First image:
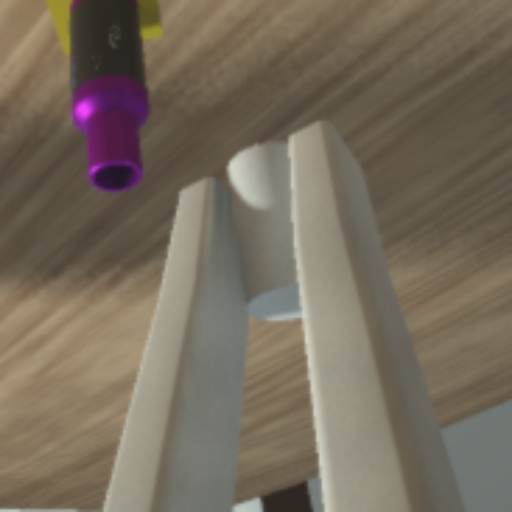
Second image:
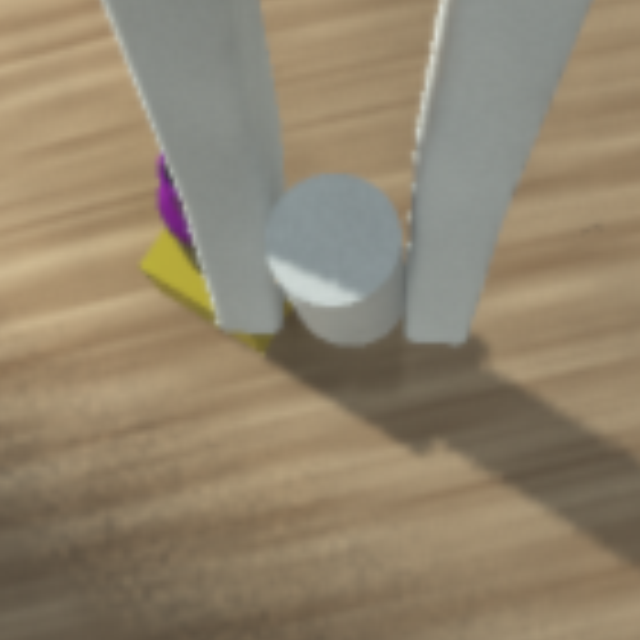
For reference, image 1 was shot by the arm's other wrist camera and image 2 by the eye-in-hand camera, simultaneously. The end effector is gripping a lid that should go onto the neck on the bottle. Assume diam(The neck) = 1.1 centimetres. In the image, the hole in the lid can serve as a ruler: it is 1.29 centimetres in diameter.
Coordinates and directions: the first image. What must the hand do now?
Tilt the lid's back end 3 deg right, pivoting on its leading end. Move the lid 31 mm left and 3 mm closer to the camera. Then push it straight on.
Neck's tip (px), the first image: (116, 177)
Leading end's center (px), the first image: (268, 164)
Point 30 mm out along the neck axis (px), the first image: (130, 316)
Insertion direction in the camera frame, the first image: [-0.19, -0.85, 0.50]
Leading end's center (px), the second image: (351, 290)
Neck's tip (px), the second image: (192, 165)
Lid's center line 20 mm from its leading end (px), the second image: (339, 258)
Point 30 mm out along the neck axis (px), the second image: (158, 93)
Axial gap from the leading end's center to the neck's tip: 1 mm
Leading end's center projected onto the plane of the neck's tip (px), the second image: (351, 291)
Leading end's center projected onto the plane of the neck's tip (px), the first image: (267, 162)
